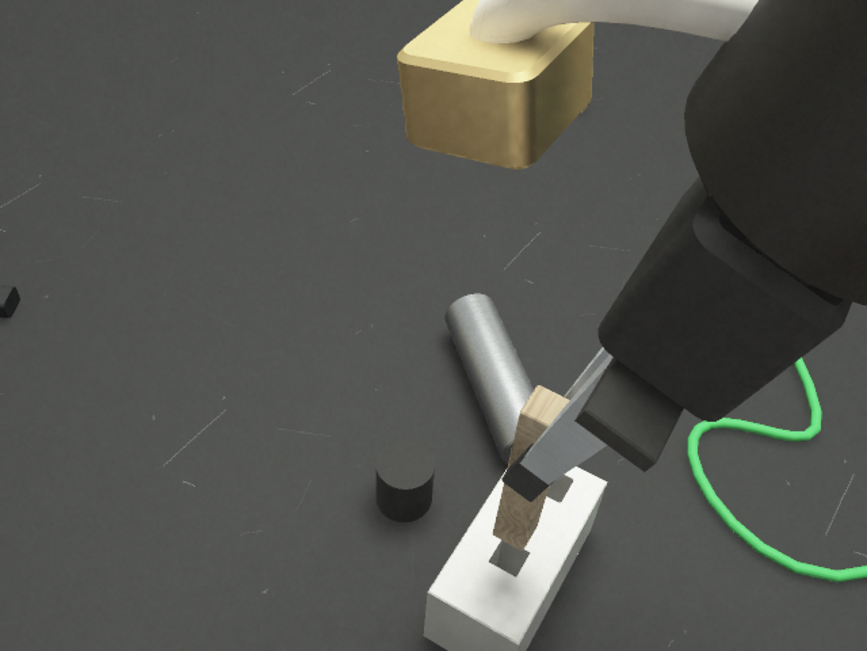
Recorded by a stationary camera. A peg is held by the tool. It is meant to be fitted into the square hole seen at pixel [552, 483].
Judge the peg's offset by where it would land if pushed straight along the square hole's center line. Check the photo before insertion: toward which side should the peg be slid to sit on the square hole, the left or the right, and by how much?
The right, 10.0 mm
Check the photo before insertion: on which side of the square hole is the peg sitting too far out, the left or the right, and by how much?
The left, 10.0 mm
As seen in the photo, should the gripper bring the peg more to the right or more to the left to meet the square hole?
It should bring it more to the right.
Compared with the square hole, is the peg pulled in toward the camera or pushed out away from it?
Pulled in
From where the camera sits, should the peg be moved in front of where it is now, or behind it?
behind
